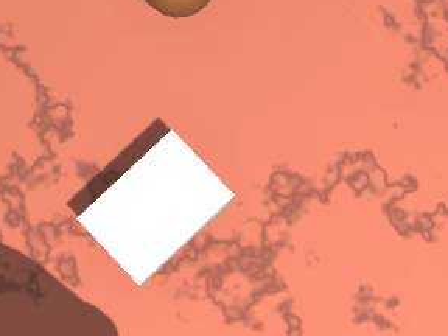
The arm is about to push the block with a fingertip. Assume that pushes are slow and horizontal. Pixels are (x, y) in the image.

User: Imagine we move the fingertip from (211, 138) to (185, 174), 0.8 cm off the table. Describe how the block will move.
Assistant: It slides along with almost no turn.
